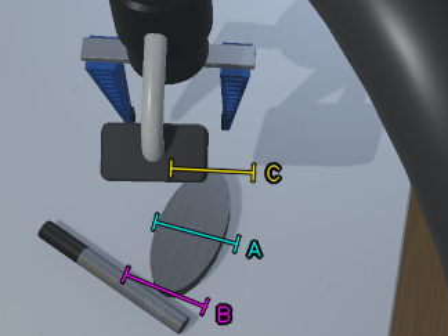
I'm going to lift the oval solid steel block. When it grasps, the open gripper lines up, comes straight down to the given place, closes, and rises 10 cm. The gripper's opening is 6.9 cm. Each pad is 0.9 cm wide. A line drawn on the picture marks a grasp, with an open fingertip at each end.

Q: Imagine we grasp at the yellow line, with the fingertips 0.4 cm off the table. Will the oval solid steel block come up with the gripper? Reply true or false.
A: false
